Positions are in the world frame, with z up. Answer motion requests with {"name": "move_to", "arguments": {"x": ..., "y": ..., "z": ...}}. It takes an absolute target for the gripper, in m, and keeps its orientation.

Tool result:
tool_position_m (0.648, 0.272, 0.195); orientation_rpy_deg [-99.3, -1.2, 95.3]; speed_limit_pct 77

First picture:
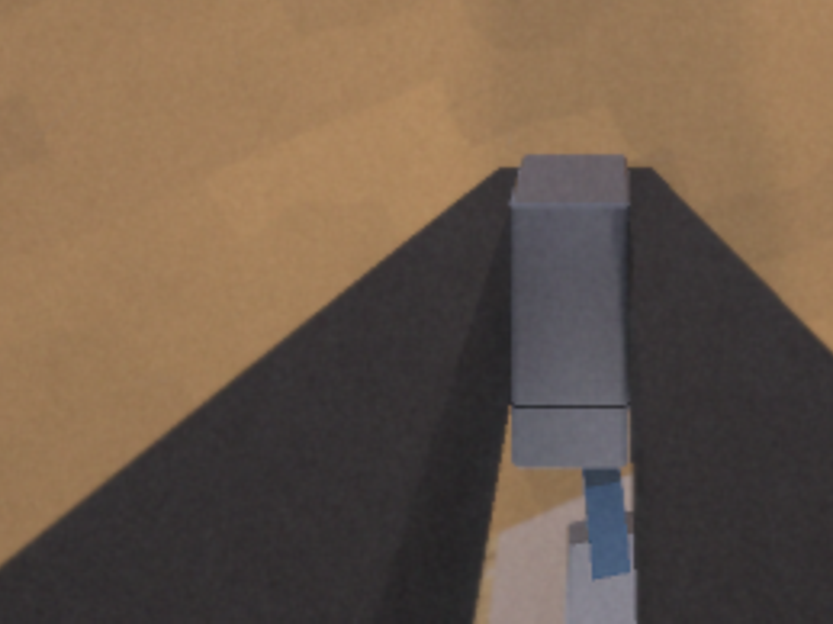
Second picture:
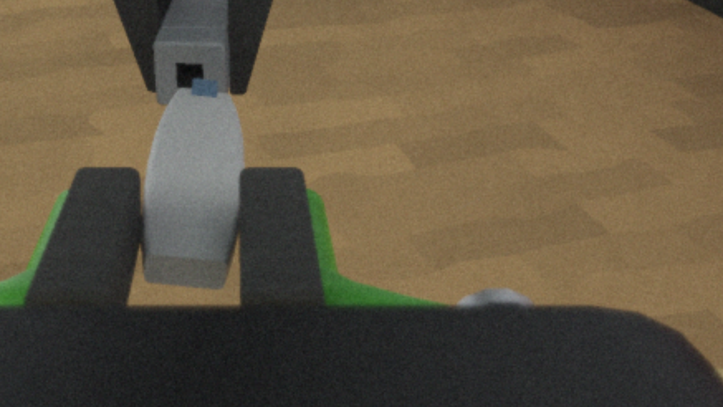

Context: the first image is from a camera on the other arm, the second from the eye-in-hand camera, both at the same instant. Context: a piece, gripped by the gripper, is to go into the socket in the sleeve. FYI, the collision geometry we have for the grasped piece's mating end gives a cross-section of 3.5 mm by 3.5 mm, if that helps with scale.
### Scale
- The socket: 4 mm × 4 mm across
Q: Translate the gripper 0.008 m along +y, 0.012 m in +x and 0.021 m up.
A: {"name": "move_to", "arguments": {"x": 0.660, "y": 0.280, "z": 0.216}}
